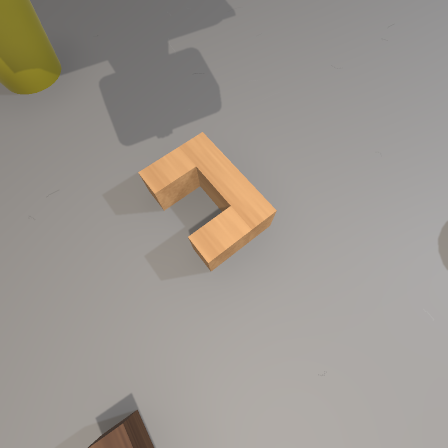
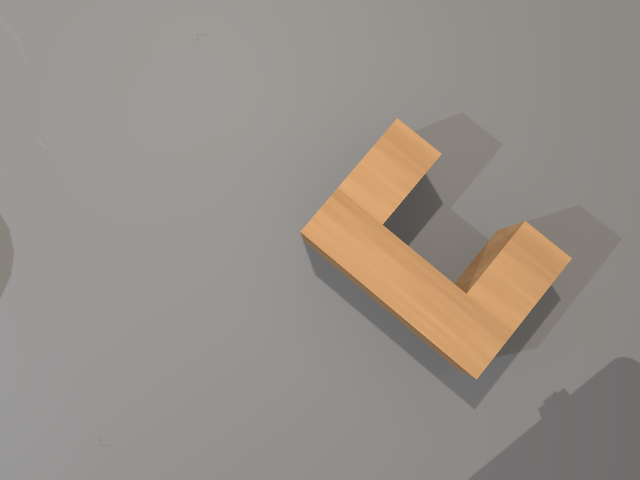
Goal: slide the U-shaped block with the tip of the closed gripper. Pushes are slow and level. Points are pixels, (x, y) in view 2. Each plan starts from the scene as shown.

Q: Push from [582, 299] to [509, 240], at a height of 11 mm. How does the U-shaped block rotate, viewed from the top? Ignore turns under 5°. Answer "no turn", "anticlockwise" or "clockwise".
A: anticlockwise

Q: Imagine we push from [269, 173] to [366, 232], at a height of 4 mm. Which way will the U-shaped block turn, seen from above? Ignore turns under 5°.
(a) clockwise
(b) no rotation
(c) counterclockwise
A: b

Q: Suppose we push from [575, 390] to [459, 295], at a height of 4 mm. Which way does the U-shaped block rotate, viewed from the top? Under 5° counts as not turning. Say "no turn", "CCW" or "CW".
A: no turn

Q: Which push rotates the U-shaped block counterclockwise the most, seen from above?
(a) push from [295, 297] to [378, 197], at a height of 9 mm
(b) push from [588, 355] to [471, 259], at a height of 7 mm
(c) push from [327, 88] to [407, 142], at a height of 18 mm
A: (b)

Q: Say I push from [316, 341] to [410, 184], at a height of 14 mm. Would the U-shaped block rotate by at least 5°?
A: Yes

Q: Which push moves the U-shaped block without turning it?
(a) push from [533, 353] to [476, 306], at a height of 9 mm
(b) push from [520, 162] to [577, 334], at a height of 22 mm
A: (a)

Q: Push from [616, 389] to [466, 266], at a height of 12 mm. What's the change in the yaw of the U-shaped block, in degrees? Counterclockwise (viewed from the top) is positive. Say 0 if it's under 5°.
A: 6

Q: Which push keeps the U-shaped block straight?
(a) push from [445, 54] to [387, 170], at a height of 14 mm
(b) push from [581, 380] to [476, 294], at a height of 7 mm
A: (b)

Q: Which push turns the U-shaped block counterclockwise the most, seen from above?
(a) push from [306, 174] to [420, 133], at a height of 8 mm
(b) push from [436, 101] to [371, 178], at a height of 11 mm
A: (b)
